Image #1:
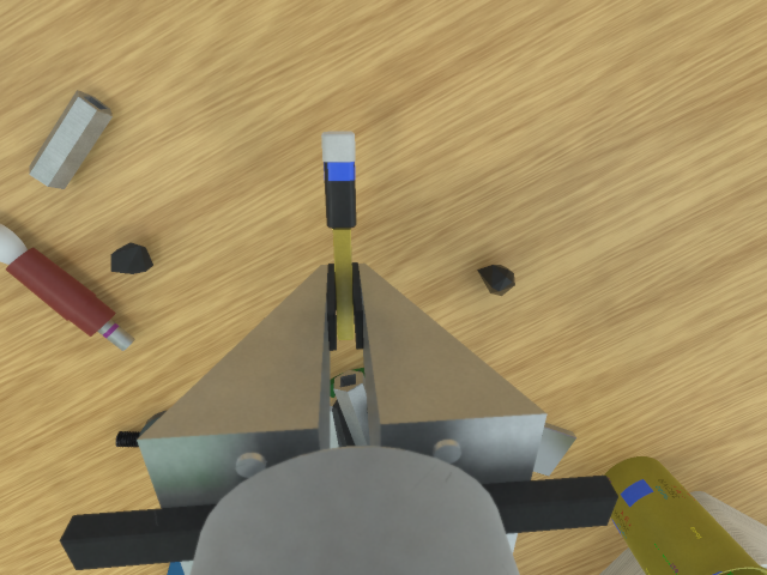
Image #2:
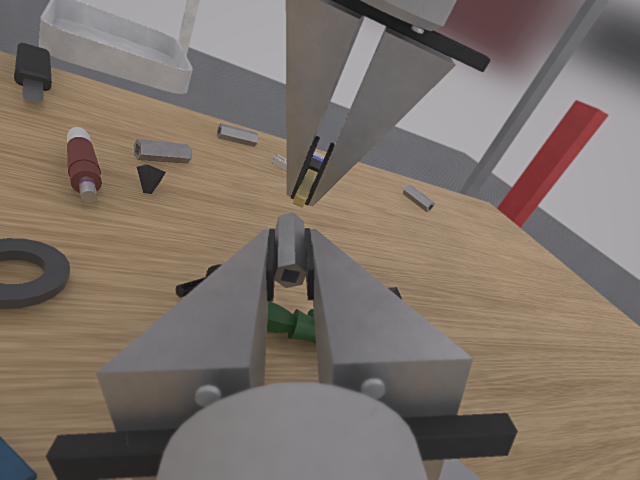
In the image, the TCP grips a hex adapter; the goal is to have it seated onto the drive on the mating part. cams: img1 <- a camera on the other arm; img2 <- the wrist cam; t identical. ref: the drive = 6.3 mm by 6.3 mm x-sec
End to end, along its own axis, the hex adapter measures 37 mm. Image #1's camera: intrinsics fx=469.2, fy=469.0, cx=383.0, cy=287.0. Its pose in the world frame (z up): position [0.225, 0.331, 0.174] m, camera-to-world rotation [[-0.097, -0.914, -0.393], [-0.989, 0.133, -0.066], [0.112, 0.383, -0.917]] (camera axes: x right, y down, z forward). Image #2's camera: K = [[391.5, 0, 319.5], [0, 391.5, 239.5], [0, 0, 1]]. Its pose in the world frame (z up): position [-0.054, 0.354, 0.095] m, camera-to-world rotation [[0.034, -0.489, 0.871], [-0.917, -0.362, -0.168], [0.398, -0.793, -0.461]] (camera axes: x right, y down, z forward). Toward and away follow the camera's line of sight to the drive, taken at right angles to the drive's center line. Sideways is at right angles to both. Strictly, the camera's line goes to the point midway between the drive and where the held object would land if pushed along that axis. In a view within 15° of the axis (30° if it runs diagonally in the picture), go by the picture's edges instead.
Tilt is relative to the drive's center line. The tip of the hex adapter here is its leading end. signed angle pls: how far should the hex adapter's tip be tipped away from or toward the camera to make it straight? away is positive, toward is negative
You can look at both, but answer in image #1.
+5°
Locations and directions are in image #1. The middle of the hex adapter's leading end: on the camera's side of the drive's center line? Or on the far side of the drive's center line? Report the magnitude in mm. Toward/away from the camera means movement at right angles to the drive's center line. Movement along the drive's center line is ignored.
2.9 mm to the far side
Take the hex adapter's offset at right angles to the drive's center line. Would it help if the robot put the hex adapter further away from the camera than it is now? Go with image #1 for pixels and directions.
No
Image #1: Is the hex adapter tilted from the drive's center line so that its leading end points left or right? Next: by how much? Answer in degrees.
14 deg left
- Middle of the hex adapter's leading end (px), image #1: (348, 380)
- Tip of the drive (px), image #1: (345, 337)
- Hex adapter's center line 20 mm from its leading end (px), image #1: (360, 414)
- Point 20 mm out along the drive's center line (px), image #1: (347, 380)
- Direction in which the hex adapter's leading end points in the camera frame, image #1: [-0.24, -0.84, -0.49]
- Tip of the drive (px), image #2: (299, 201)
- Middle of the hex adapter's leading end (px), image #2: (289, 223)
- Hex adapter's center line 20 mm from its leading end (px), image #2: (289, 250)
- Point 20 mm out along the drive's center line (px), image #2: (292, 217)
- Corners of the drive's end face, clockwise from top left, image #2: (296, 195), (305, 199), (301, 207), (292, 203)
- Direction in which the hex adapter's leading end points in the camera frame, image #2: [-0.07, -0.61, 0.79]
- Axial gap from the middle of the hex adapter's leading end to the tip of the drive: 22.1 mm
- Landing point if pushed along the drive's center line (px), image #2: (297, 206)
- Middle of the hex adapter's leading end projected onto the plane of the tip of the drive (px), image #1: (346, 333)
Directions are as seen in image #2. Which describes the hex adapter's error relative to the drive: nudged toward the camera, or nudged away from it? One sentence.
It's nudged away from the camera.
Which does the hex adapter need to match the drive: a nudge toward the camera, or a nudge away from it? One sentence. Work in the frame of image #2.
It needs a nudge toward the camera.
